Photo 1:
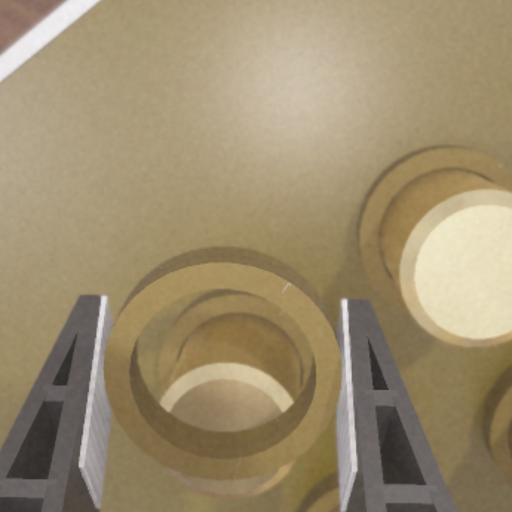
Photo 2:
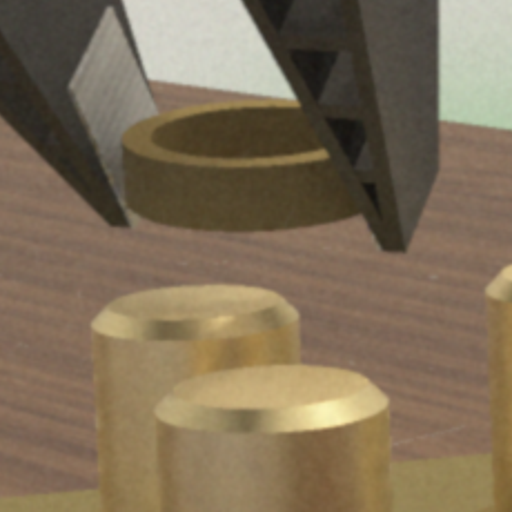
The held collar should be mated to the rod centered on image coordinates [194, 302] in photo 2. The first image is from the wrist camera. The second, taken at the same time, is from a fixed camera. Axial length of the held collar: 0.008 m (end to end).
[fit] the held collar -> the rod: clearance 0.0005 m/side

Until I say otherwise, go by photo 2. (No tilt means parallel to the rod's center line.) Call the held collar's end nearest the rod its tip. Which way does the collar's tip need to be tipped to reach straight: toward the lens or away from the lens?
Toward the lens, by 6°.
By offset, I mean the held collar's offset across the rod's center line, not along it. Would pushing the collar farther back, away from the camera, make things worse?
Yes
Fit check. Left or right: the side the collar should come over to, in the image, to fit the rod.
Left
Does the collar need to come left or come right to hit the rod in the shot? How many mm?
Left, 8.2 mm
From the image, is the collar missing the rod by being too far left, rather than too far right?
No
